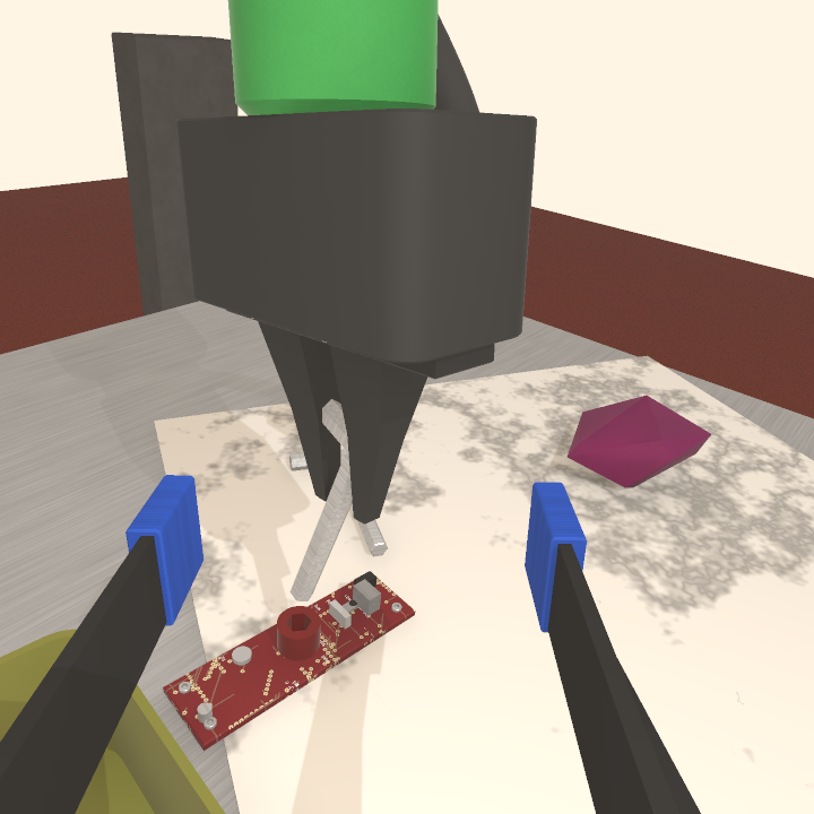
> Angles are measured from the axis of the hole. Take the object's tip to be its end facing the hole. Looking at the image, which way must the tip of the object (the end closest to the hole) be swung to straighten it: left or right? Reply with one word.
right
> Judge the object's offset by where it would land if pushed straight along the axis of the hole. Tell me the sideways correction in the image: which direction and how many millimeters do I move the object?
Left, 1 mm
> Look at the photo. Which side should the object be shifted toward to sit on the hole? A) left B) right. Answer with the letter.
A
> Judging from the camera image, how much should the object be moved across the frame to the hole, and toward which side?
1 mm toward the left
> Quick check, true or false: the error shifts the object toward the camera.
False
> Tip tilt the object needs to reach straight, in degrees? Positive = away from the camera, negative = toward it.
-10°
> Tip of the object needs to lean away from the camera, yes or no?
No
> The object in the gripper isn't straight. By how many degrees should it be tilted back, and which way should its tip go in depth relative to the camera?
10°, tip toward the camera
